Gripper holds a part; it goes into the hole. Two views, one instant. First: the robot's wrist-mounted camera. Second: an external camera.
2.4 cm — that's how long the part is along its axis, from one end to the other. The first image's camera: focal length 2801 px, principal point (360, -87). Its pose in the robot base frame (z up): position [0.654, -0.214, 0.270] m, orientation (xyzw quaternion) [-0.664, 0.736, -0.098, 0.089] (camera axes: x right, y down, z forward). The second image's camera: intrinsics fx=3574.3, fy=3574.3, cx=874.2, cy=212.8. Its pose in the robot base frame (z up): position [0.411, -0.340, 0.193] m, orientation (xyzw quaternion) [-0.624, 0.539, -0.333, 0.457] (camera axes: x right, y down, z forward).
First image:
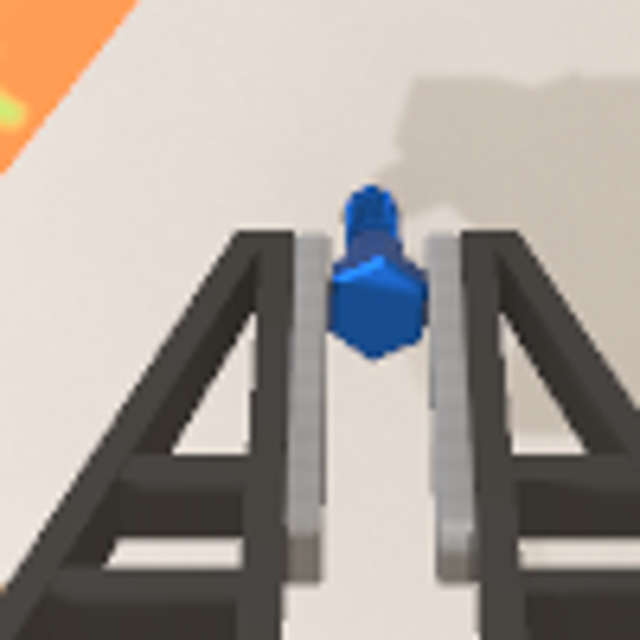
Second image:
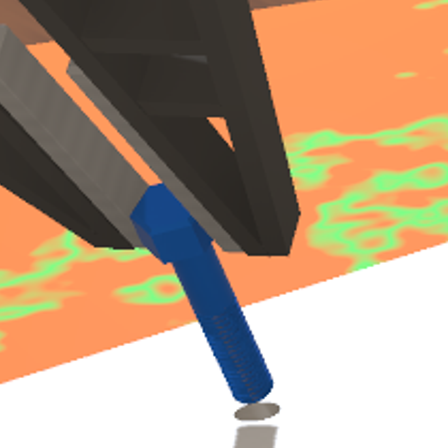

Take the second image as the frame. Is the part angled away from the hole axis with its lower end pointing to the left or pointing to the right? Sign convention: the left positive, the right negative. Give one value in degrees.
-11
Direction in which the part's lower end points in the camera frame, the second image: [0.18, 0.69, 0.70]
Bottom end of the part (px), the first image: (371, 211)
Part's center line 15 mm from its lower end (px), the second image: (201, 275)
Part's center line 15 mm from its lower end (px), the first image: (375, 270)
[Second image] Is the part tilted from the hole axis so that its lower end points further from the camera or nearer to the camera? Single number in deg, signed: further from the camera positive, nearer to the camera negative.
22
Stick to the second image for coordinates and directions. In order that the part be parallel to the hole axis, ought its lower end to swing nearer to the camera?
Yes
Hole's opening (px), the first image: (371, 215)
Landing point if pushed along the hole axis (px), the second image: (256, 411)
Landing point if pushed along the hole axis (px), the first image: (371, 216)
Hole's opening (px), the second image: (257, 411)
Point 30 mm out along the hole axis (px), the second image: (209, 98)
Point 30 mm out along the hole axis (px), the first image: (373, 141)
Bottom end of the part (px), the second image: (253, 388)
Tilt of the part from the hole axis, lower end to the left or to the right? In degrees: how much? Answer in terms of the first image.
1 degree left
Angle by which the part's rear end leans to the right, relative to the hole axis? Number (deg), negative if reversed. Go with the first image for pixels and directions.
1
